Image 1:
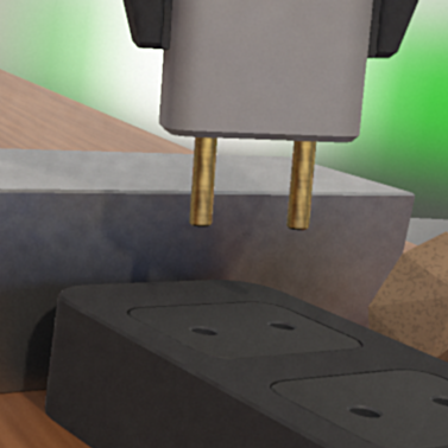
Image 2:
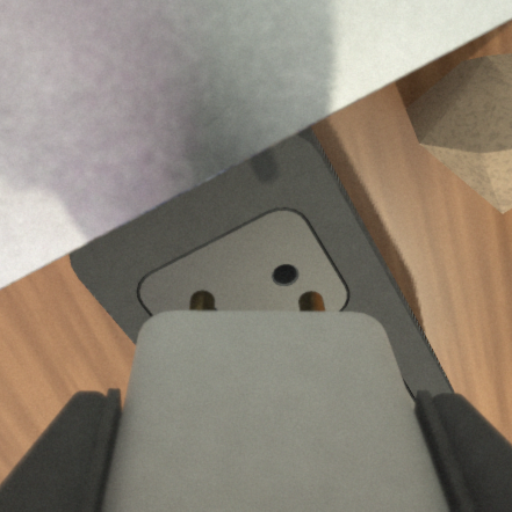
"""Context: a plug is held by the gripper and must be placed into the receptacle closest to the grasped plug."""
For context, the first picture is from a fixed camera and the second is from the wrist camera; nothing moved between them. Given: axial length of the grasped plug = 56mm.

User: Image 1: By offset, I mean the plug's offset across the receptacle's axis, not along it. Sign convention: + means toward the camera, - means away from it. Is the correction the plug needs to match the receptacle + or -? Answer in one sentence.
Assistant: The correction is +.
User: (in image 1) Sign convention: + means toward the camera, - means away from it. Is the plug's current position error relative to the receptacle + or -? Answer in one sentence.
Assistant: The error is -.
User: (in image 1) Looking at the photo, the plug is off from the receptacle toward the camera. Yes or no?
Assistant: No
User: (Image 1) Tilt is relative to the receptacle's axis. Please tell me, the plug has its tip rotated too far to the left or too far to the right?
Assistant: Too far to the right.
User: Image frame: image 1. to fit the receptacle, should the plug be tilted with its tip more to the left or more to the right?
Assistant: left
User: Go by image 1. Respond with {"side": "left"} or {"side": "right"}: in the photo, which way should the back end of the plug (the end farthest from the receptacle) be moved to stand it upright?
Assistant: {"side": "right"}
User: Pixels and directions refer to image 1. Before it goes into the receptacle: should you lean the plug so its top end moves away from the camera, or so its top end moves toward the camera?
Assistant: toward
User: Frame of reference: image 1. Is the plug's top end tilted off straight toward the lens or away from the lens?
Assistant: Away from the lens, 2 degrees.
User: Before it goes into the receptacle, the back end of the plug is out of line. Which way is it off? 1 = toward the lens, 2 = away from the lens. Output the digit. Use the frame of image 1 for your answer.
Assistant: 2
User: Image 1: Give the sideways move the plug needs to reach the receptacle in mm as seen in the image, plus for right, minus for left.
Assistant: +2.4 mm
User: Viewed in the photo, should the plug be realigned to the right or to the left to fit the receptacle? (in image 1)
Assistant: Right
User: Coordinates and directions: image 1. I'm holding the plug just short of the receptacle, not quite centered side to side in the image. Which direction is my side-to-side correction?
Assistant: Rightward.
